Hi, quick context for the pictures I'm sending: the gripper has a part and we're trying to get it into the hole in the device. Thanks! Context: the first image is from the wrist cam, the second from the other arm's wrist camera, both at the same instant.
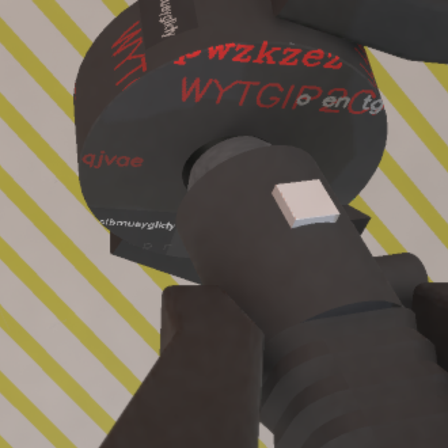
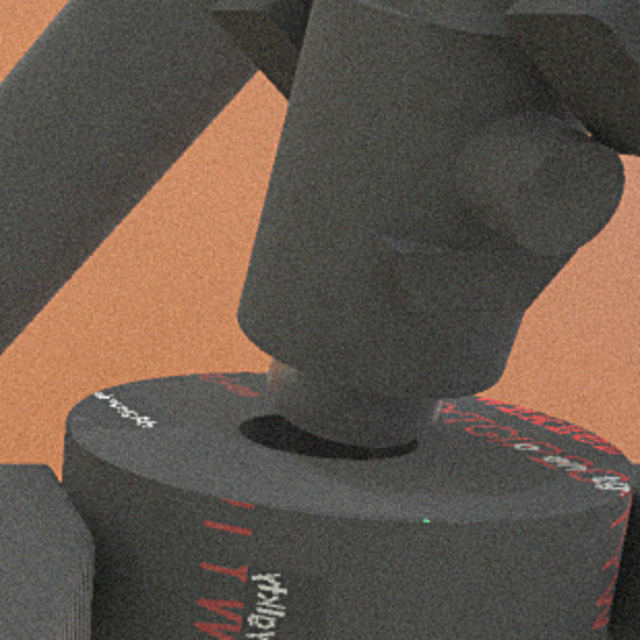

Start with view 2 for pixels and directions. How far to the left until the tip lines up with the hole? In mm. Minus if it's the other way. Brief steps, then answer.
Tip at (345, 412), hole at (326, 435)
Gap along the axis ≈ 1.6 mm
Pushed straight in, it lands at (343, 430)
Its miss has a component of 15.8 px to the right
Scale that way ≈ 12.49 px/mm
Offset = 15.8 / 12.49 = 1.3 mm
=> 1.3
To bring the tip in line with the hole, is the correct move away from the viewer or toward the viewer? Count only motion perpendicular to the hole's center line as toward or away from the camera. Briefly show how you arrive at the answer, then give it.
View 2: tip at (345, 412), hole at (326, 435)
View 1: tip at (228, 166), hole at (230, 170)
Let g be the gap along the axis, d the offset away from view 2's camera, and s the offset to the right in view 2
s ≈ 1.3 mm
In view 2 it looks 2.1 mm out along the axis: 0.97 g + 0.25 d = 2.1
In view 1 it looks -0.5 mm out along the axis: 0.73 g - 0.56 d - 0.38 s = -0.5
Solving: g = 1.6 mm, d = 2.1 mm
=> Toward
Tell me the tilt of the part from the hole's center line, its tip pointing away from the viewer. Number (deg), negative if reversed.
11
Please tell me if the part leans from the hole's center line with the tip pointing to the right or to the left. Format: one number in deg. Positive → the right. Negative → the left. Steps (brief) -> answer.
Tip at (345, 412)
30 mm back along its center line: (451, 55)
If it were straight, that would be at (391, 41)
The difference has a component of 60.3 px to the right
At about 13.97 px/mm, that's 60.3 / 13.97 = 4.3 mm
Its tail end leans asin(4.3 / 30) = 8° that way, so its tip points to the left
=> -8
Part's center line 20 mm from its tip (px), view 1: (283, 269)
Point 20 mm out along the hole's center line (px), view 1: (250, 273)
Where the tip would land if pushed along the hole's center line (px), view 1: (227, 158)
